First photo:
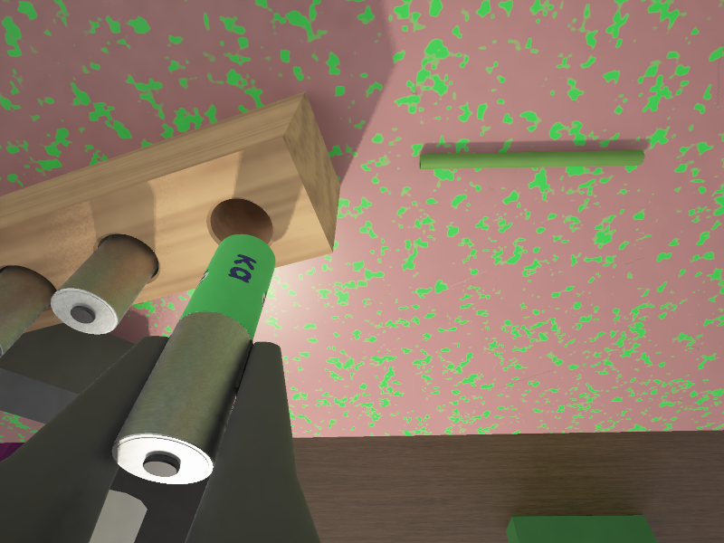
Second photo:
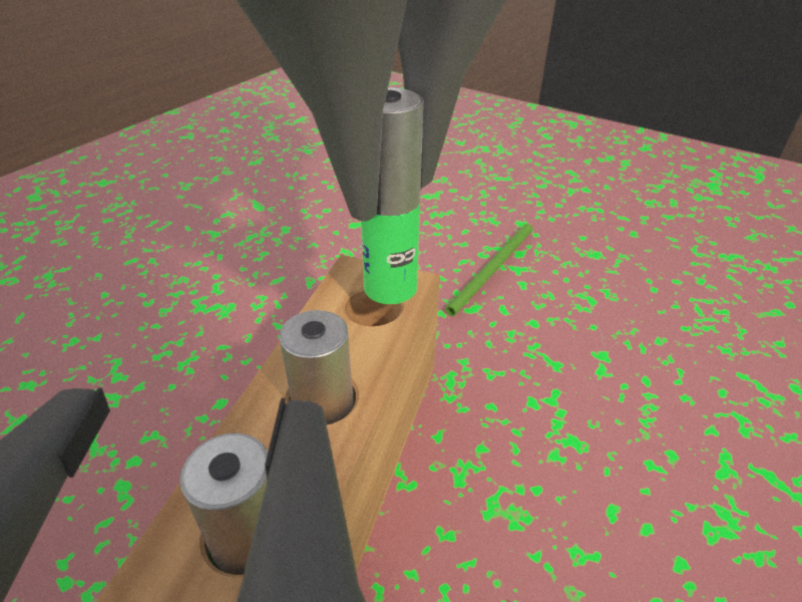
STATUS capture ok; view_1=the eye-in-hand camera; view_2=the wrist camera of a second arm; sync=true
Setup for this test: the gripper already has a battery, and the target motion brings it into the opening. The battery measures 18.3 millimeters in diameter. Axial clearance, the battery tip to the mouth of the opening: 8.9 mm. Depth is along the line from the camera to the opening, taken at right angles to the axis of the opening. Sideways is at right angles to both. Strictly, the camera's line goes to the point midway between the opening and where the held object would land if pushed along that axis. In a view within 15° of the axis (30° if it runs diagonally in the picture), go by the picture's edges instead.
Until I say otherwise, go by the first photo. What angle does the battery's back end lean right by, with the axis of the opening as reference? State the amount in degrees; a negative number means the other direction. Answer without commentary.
0.0

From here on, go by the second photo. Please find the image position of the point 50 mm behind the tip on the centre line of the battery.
(389, 151)

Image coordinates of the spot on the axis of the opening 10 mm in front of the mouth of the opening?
(372, 283)

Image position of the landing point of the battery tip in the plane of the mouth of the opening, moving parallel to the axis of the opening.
(390, 307)

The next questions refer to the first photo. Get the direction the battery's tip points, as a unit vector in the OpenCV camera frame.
[0.01, -0.61, 0.80]

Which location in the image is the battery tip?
(246, 258)

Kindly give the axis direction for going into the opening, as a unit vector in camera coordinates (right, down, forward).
[0.01, -0.61, 0.80]

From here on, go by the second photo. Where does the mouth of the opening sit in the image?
(373, 305)

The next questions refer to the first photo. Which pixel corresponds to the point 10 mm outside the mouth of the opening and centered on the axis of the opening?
(233, 245)

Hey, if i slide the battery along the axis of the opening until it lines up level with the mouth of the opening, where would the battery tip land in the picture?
(253, 242)

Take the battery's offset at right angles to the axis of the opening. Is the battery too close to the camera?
No.

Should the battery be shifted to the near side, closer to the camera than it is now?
Yes

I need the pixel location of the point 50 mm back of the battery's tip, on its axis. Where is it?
(191, 393)

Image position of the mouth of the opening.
(241, 228)

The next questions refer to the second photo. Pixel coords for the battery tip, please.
(390, 287)

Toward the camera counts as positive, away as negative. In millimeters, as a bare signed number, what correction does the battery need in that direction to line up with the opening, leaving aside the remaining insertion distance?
-1.2

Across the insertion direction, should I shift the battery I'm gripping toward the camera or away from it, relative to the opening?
I should shift it away from the camera.
